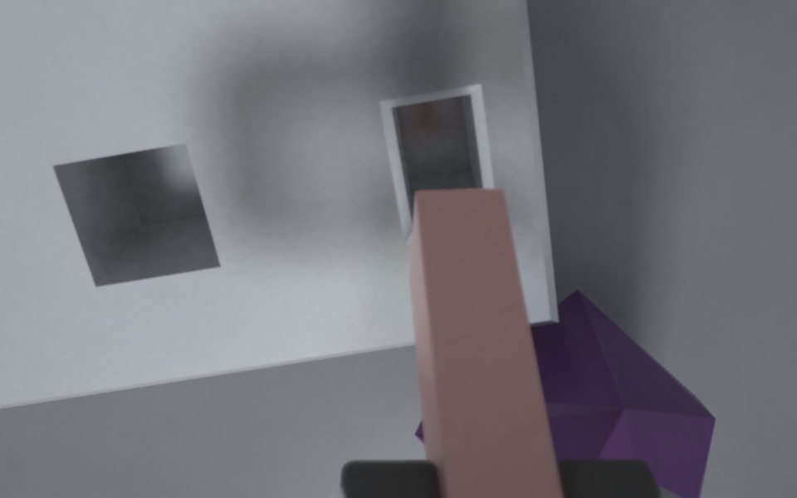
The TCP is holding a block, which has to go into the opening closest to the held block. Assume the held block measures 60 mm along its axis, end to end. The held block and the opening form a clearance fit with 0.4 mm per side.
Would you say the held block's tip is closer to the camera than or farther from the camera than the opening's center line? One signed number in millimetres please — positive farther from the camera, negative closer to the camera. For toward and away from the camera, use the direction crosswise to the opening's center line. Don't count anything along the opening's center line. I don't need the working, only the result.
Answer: 4.5
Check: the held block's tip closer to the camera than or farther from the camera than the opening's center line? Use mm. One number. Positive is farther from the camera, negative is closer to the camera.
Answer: 4.5
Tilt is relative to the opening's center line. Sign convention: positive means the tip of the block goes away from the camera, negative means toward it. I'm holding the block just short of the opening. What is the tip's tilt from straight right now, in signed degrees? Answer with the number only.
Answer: -30.4
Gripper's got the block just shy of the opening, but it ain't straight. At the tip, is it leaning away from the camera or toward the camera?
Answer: Toward
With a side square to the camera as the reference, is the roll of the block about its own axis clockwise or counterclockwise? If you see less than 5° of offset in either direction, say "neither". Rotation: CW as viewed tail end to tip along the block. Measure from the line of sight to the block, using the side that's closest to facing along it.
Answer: clockwise
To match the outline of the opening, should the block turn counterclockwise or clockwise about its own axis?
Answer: counterclockwise
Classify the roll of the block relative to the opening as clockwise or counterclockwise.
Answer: clockwise
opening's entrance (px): [441, 167]
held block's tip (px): [452, 230]
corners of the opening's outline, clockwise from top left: [391, 110], [471, 96], [488, 222], [413, 234]
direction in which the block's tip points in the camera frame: [-0.07, -0.80, 0.59]
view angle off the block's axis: 52.8°
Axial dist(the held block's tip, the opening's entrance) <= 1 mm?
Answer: no
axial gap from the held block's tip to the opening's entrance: 14.5 mm
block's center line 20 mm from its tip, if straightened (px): [465, 296]
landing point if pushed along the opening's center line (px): [445, 195]
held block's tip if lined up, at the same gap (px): [448, 199]
